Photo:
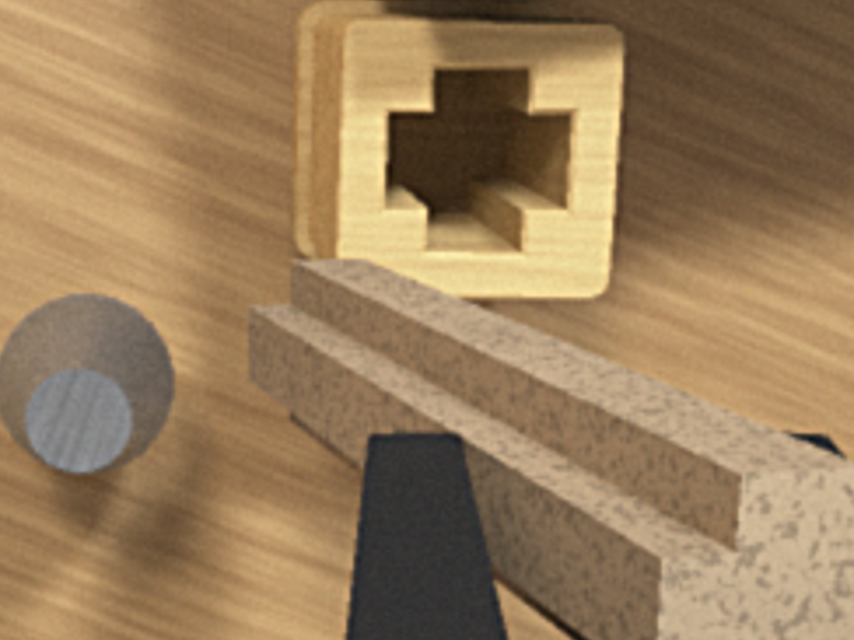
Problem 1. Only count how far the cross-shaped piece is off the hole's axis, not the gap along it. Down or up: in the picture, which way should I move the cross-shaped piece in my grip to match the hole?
up
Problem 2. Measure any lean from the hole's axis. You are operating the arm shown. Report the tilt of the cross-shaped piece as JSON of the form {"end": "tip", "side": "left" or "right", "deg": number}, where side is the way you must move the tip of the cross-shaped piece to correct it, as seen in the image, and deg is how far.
{"end": "tip", "side": "right", "deg": 13}
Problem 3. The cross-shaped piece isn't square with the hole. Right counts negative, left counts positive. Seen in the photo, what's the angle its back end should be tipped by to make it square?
13°
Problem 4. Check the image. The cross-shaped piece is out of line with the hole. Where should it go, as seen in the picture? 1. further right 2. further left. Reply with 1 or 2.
1
